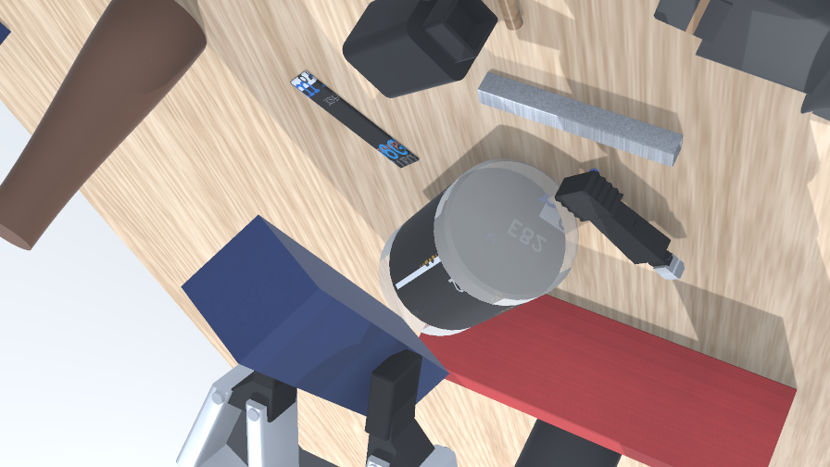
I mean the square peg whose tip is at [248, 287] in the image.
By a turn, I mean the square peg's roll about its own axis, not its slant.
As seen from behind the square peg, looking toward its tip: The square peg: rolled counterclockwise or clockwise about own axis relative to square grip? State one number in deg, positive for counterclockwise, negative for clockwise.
26
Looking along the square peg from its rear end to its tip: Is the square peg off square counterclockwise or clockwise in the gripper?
Counterclockwise
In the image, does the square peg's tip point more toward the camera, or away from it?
Toward
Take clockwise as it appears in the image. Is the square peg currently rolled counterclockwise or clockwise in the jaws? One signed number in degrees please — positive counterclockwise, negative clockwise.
-26
